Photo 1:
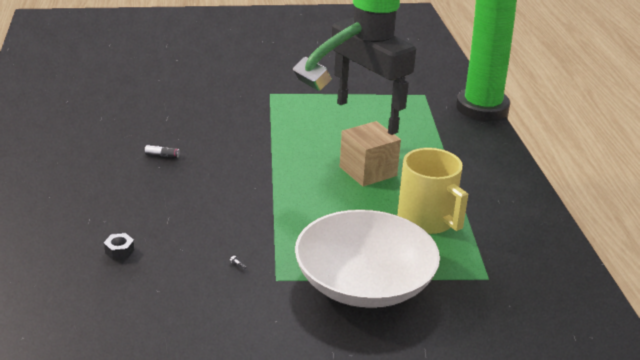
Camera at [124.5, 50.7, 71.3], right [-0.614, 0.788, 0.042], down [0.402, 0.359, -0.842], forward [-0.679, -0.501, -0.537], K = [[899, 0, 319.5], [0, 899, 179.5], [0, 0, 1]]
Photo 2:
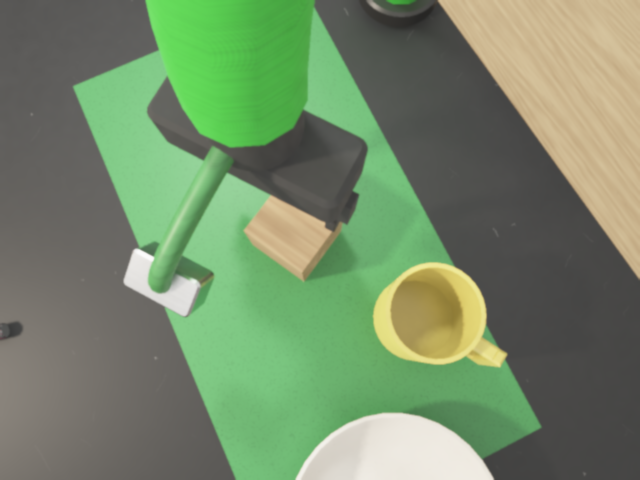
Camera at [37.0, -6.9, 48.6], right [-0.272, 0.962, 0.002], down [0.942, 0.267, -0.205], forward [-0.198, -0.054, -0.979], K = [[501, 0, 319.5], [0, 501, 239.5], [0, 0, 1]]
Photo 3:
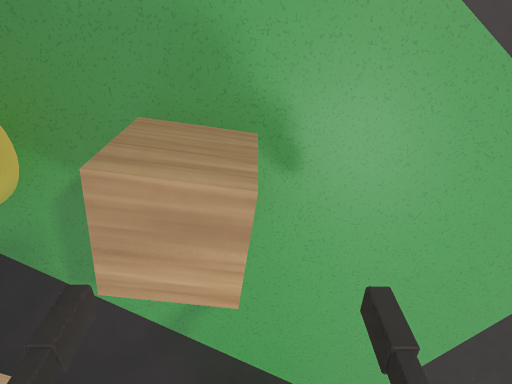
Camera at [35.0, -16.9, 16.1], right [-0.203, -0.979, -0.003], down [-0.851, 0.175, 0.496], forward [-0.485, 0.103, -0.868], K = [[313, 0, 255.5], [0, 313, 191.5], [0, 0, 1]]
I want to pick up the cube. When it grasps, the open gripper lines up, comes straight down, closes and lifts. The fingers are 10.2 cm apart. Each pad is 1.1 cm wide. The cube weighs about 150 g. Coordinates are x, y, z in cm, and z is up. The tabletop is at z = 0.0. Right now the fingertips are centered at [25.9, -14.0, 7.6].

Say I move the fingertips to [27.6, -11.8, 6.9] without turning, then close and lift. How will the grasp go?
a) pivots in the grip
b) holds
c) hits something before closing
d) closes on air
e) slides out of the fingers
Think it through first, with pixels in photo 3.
Open fingertips: [32, 258] and [297, 260]
Their height above the table: 6.9 cm
Way in: clear.
Between the pads: nothing. They close 0.6 cm short of it.
Answer: d

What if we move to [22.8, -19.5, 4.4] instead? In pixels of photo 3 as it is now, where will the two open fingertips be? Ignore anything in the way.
[254, 273] and [457, 274]

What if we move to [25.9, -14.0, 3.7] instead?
[132, 233] and [338, 234]

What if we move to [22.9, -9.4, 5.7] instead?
[55, 321] and [260, 322]

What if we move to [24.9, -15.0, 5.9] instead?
[145, 278] and [374, 279]

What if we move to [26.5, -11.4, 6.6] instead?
[42, 276] and [291, 277]

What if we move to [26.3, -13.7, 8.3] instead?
[76, 305] and [359, 306]
